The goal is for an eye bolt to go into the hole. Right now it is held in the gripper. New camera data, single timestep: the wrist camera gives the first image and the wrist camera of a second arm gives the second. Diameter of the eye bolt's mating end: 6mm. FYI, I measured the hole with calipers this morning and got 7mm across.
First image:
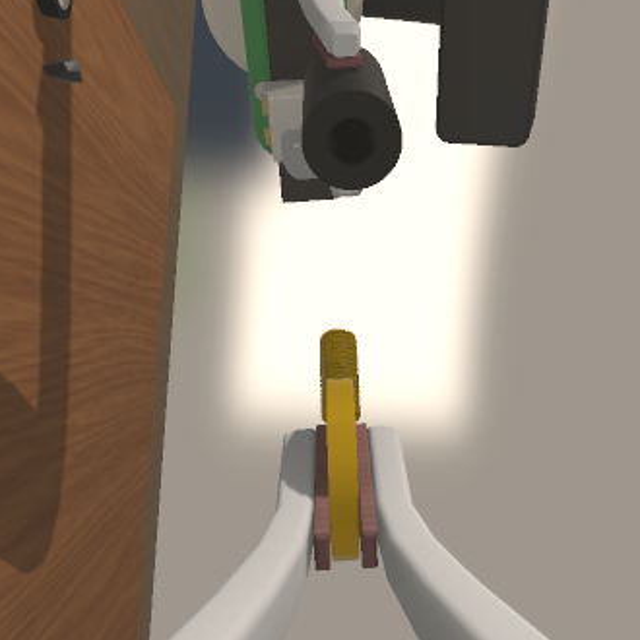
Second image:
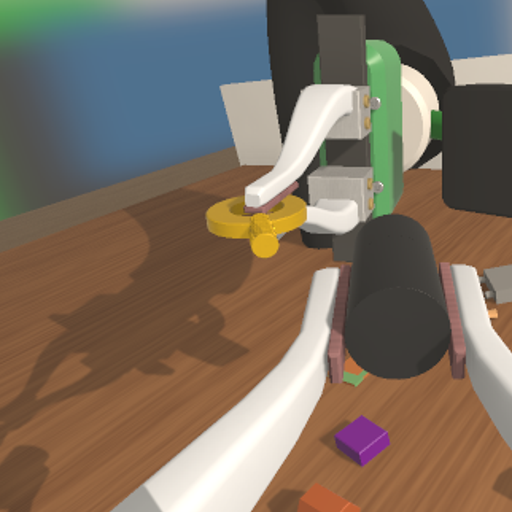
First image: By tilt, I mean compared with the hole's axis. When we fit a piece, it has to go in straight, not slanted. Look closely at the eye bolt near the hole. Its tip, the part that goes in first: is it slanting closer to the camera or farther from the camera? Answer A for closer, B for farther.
A
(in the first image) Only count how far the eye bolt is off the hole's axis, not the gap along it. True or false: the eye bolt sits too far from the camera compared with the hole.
True
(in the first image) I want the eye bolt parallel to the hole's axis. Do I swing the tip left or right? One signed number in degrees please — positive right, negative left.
-1.3
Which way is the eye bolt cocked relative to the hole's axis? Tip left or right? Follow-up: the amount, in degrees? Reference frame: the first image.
1.3° right
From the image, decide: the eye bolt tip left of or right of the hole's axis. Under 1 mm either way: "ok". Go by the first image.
Left
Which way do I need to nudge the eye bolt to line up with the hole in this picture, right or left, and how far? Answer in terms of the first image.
Right, 4.7 mm
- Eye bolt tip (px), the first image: (338, 338)
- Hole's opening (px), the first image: (352, 142)
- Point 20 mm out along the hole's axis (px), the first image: (359, 197)
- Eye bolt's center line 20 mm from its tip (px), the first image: (342, 449)
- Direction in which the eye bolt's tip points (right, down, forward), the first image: [-0.06, -0.80, 0.60]
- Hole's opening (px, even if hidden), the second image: (392, 250)
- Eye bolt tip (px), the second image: (265, 246)
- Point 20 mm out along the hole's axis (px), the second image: (390, 215)
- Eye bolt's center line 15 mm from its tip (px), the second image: (260, 223)
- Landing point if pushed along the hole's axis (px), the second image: (252, 271)
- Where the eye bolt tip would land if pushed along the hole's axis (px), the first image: (335, 297)
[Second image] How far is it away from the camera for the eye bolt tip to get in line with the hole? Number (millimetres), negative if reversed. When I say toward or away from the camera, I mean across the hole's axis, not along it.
-10.7
